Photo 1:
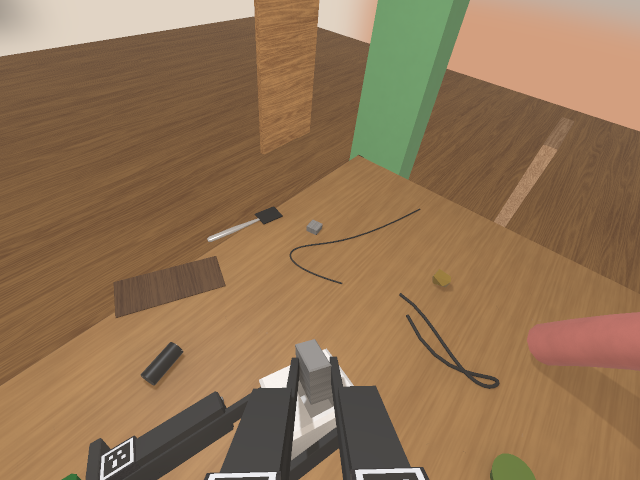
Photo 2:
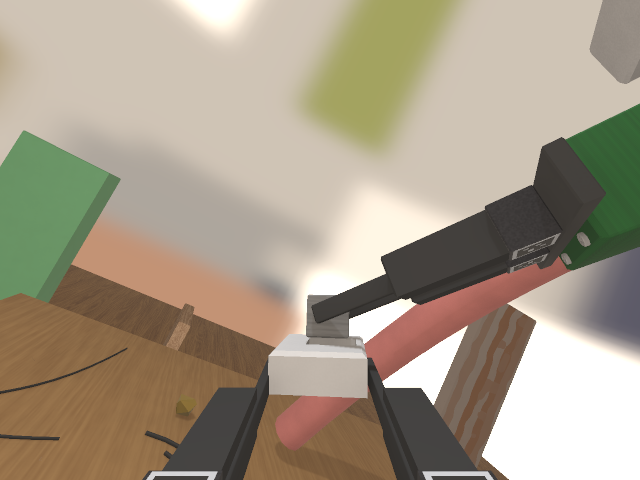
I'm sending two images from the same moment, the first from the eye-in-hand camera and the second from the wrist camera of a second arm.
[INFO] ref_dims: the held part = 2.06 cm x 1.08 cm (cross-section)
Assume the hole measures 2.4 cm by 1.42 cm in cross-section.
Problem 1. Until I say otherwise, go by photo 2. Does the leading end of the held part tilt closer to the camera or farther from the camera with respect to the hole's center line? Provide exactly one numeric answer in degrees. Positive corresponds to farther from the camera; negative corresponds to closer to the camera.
-8

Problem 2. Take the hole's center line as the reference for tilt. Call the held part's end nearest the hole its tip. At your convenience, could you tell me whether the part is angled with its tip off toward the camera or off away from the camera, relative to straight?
Toward

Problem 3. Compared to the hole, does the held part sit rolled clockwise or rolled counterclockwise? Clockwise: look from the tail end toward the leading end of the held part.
Clockwise

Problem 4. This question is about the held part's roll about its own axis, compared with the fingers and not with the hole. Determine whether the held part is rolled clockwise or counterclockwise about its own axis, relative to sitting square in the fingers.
Counterclockwise

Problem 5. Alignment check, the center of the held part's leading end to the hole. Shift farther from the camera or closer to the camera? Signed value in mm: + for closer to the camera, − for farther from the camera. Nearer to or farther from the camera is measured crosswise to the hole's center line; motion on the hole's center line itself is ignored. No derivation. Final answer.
0.9
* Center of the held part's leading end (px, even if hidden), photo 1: (313, 386)
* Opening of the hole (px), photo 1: (314, 392)
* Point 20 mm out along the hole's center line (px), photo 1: (307, 362)
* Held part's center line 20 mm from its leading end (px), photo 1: (312, 354)
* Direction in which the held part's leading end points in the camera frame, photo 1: [0.02, 0.93, 0.36]
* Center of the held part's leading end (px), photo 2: (327, 337)
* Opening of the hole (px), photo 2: (331, 341)
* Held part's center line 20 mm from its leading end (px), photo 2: (328, 296)
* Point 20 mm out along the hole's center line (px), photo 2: (331, 300)
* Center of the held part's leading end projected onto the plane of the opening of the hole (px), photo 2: (327, 341)
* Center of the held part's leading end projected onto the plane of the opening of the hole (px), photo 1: (314, 389)
